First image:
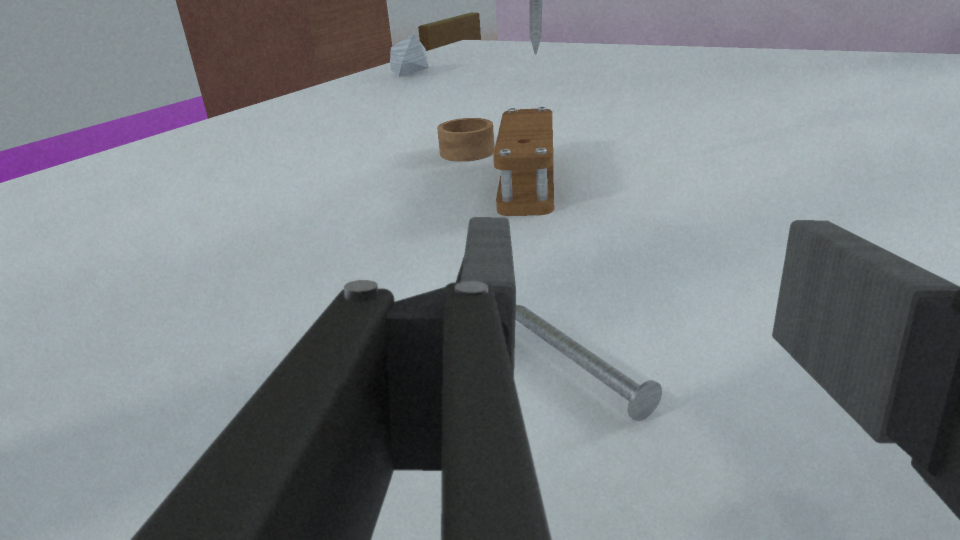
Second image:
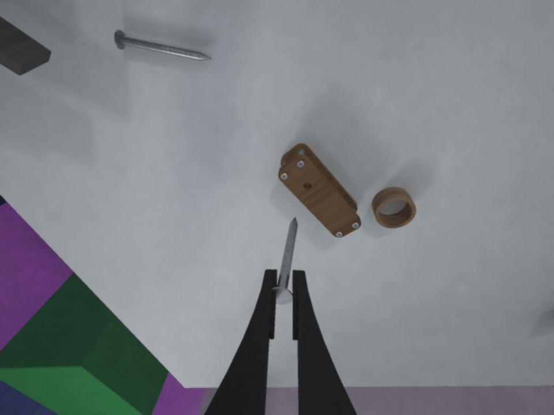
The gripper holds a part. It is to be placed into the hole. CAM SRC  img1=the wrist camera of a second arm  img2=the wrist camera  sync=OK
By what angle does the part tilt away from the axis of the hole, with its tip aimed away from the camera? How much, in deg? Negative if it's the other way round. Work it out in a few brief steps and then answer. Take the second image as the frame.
If it were straight, the part would be seen about 37° from end-on
It's seen about 36° from end-on
Its rear end leans 37 - 36 = 1° toward the camera, so its tip points away from the camera
Final answer: 1
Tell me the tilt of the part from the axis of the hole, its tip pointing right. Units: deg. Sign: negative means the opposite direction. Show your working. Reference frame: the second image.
Tip at x=295, y=217
50 mm back along its center line: x=284, y=273
If it were straight, that would be at x=290, y=275
The difference has a component of 5.9 px left
At about 1.93 px/mm, that's 5.9 / 1.93 = 3.1 mm
Its rear end leans asin(3.1 / 50) = 4° that way, so its tip points right
Final answer: 4
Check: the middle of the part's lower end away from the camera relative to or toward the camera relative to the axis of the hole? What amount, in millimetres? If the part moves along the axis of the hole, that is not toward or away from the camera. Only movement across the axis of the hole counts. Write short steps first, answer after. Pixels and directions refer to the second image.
The second image: tip at x=295, y=217, hole at x=307, y=185
The first image: tip at x=535, y=54, hole at x=523, y=141
Let g be the gap along the axis, d the offset away from the second image's camera, and s the offset to the right in the second image
s ≈ -7.8 mm
In the second image it looks 21.2 mm out along the axis: 0.5 g + 0.86 d + 0.03 s = 21.2
In the first image it looks 37.1 mm out along the axis: 0.96 g + 0.21 d + 0.2 s = 37.1
Solving: g = 39.9 mm, d = 1.7 mm
Final answer: away, 1.7 mm
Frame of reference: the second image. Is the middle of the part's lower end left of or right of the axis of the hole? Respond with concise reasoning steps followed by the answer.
Tip at x=295, y=217, hole at x=307, y=185
Gap along the axis ≈ 40.1 mm
Pushed straight in, it lands at x=297, y=187
Its miss has a component of 9.9 px left
Scale that way ≈ 1.28 px/mm
Offset = 9.9 / 1.28 = 7.7 mm
Final answer: left
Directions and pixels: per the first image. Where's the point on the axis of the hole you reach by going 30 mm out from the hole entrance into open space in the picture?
x=521, y=76
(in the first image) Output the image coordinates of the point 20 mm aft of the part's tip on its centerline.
x=535, y=5
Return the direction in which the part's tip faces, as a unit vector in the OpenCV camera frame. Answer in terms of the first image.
[0.03, 0.85, 0.52]
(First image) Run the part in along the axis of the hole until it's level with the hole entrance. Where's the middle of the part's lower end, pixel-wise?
x=538, y=143
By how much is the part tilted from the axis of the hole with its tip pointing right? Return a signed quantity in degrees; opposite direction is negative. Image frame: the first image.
-2
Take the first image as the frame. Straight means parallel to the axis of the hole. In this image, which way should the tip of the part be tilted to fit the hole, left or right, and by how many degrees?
Right, 2 degrees
